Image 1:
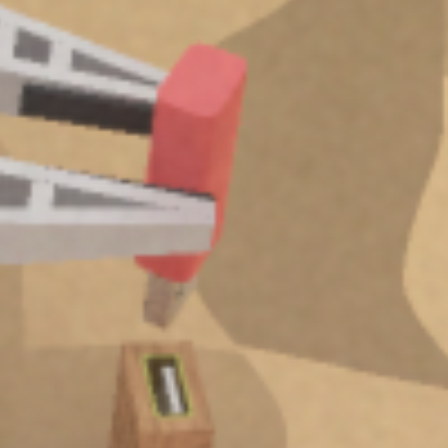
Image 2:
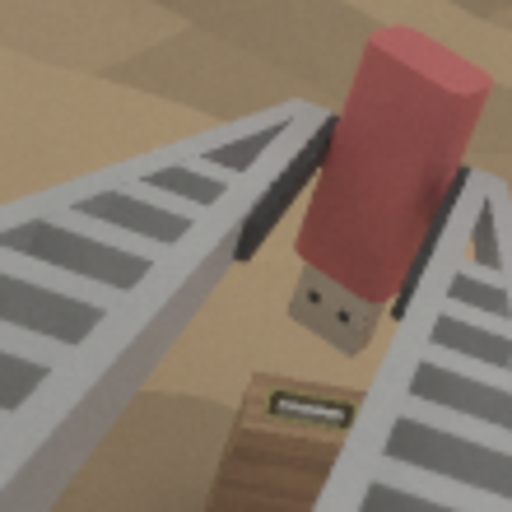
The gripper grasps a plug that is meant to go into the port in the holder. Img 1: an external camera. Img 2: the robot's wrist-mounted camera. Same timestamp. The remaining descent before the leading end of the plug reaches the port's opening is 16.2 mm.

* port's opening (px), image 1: (167,386)
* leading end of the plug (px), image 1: (169,302)
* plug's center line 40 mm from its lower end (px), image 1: (197,112)
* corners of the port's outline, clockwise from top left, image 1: (144,357), (175,356), (190,414), (158,416)
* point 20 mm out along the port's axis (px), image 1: (179,296)
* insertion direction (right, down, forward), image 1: [-0.03, 0.84, 0.54]
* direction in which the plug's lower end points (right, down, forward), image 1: [-0.04, 0.84, 0.54]
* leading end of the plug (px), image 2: (327,330)
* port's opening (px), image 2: (312,409)
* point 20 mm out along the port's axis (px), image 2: (351,310)
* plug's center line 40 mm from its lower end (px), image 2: (415,101)
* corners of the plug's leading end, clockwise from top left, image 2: (284,314), (304,302), (369,345), (350,360)
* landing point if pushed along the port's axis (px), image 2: (295,411)
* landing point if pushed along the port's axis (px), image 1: (159,375)

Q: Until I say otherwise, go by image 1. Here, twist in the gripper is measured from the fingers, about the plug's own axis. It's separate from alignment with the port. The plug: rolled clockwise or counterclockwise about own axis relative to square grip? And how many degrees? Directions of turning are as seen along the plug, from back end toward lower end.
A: clockwise, 20°

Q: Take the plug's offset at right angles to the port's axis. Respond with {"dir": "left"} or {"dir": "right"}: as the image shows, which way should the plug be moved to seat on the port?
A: {"dir": "right"}

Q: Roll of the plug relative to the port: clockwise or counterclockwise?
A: clockwise

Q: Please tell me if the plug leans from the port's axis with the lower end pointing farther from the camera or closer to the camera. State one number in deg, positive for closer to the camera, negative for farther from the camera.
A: 0

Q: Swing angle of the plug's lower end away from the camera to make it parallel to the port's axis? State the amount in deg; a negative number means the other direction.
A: 0

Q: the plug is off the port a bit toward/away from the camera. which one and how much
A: away, 2.1 mm

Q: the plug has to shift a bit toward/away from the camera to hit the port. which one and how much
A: toward, 2.1 mm

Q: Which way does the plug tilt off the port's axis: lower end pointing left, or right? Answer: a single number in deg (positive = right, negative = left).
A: -1
